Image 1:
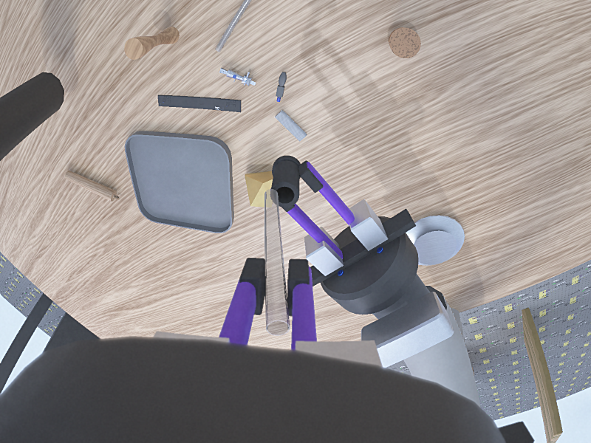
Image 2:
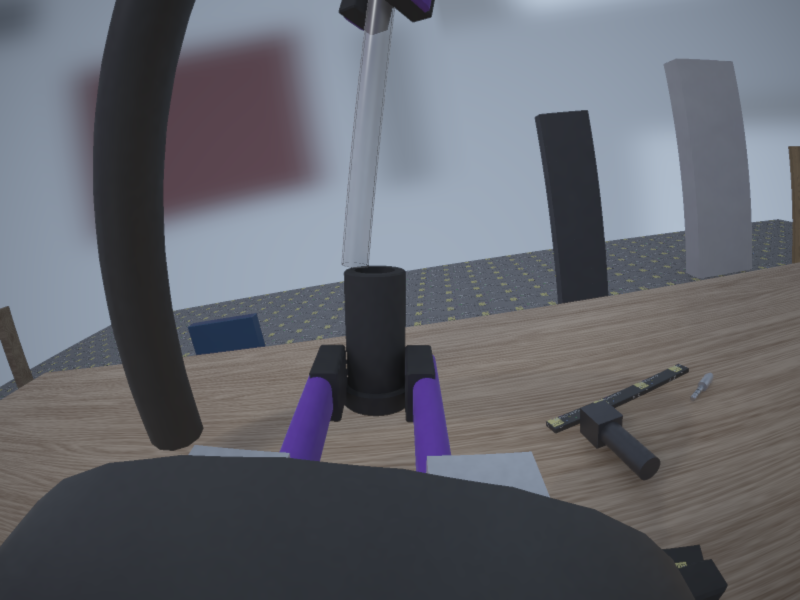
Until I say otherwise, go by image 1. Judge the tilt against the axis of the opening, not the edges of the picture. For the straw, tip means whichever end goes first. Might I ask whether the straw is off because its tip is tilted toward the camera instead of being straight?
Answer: No
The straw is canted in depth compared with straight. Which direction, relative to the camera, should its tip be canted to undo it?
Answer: Toward the camera
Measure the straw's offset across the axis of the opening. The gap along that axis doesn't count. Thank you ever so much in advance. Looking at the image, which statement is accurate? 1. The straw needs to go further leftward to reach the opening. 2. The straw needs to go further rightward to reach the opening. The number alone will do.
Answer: 2
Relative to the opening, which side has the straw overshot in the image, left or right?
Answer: Left
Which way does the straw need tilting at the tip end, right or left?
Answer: Right
